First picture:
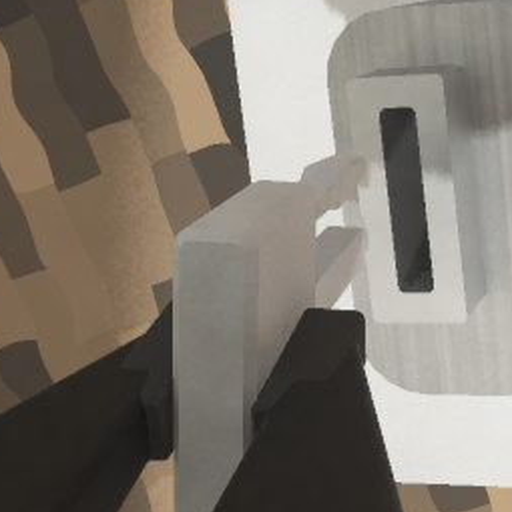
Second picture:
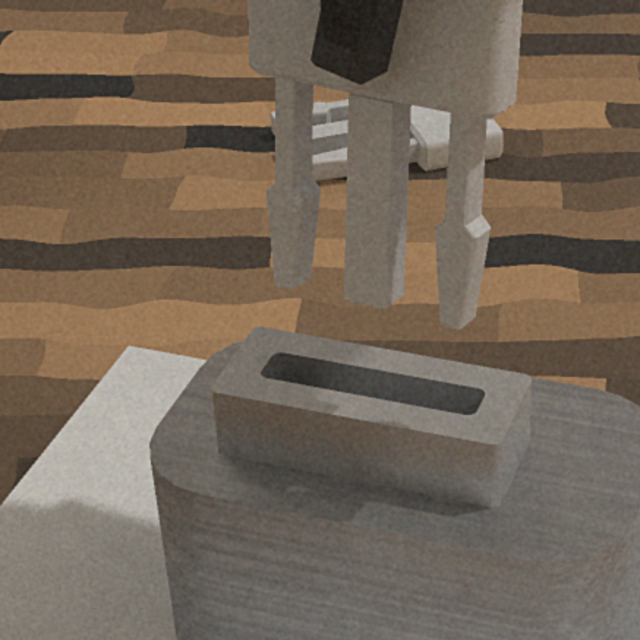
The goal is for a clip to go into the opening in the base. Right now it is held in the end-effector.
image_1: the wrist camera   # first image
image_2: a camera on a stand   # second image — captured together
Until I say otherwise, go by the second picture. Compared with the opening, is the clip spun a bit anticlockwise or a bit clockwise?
clockwise
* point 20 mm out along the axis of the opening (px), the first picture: [354, 239]
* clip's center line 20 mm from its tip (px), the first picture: [304, 294]

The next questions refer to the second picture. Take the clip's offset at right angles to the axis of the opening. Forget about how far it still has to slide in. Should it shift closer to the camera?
No
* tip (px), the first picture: [345, 245]

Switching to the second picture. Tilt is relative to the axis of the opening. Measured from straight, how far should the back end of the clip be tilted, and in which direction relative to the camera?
10°, toward the camera
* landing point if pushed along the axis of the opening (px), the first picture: [389, 214]
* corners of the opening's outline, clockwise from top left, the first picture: [378, 108], [414, 106], [434, 293], [398, 293]
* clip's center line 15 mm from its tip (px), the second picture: [377, 192]
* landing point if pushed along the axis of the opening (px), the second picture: [378, 399]
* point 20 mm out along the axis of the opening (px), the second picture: [366, 261]
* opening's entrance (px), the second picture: [372, 383]
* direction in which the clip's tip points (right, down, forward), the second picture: [-0.07, 0.88, 0.47]

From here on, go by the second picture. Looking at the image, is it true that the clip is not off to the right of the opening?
No

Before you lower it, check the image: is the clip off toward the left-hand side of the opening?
No
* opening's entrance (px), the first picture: [406, 201]
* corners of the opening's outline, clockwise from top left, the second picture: [274, 351], [487, 389], [474, 416], [257, 376]
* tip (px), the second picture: [374, 300]

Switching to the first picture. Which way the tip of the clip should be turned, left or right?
It should be turned to the right.

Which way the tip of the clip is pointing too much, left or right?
It points too much to the left.
